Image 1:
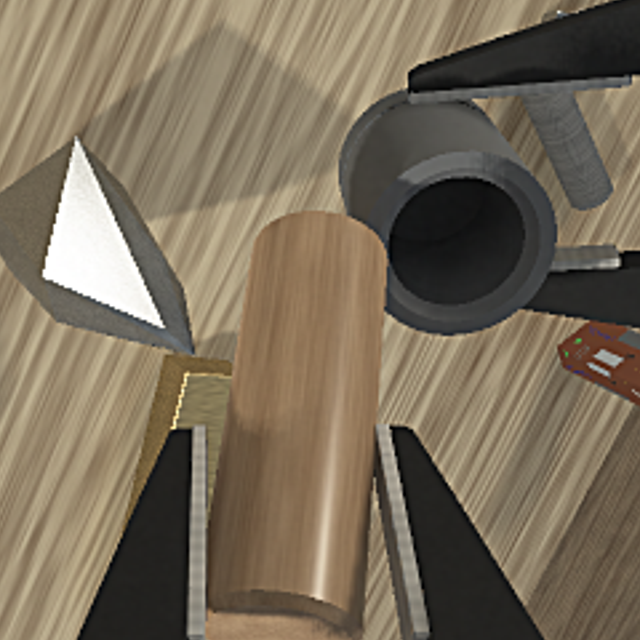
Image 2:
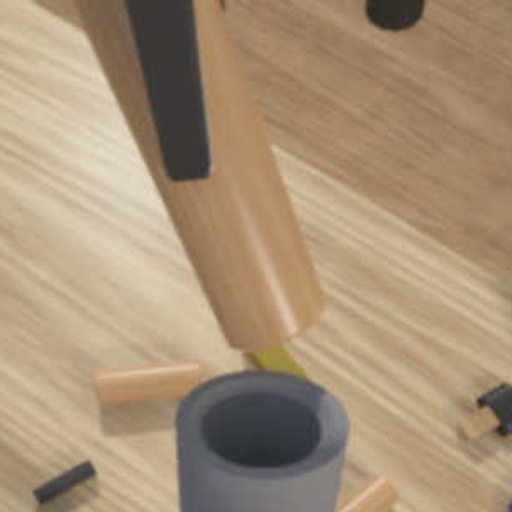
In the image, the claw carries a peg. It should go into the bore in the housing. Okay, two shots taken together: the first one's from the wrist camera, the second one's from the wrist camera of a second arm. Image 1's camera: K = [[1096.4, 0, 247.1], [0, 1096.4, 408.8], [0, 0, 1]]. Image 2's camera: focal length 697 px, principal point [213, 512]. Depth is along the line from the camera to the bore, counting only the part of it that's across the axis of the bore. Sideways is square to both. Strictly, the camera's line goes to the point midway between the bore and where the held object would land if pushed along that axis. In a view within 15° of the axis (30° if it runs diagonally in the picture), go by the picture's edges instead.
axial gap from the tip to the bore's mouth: 5.4 mm

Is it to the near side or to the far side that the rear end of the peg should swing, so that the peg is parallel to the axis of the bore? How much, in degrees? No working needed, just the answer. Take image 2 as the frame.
9° to the near side

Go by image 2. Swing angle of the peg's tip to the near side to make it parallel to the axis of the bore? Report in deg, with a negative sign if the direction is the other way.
-9
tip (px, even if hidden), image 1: [319, 253]
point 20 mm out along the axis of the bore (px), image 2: [268, 321]
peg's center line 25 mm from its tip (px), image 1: [305, 382]
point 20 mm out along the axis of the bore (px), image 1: [484, 298]

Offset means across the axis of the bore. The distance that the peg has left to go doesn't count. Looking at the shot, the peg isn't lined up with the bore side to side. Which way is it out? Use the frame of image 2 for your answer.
Right

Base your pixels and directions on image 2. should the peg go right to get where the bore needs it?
no
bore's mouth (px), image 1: [458, 247]
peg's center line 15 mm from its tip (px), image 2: [249, 256]
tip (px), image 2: [278, 327]

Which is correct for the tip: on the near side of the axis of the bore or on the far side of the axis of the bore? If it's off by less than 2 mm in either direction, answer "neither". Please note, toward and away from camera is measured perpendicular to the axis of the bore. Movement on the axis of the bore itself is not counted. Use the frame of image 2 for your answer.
far side

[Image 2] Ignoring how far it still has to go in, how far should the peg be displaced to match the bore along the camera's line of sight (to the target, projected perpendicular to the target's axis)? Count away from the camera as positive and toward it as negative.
-22.9 mm
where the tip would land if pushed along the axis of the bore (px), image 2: [276, 350]
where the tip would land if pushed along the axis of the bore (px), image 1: [317, 240]
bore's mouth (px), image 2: [261, 419]

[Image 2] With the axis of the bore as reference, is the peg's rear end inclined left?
yes

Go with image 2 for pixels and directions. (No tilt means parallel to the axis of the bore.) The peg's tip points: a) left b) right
b
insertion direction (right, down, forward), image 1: [-0.02, -0.50, 0.87]

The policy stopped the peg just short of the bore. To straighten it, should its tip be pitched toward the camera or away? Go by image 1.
Its tip should be pitched away from the camera.

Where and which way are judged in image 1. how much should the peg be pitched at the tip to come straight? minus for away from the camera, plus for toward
-21°
